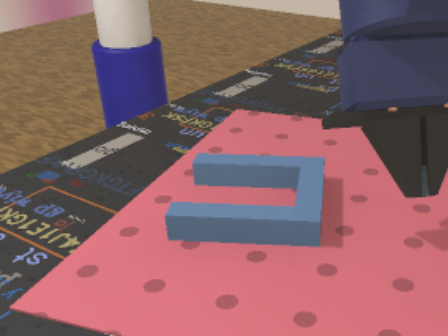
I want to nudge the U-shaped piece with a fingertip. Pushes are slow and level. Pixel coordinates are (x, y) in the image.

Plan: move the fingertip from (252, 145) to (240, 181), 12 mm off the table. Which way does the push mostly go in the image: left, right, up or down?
down

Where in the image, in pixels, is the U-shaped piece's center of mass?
(265, 195)

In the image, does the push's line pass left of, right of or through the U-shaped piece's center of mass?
Left of it

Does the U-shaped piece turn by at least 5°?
Yes
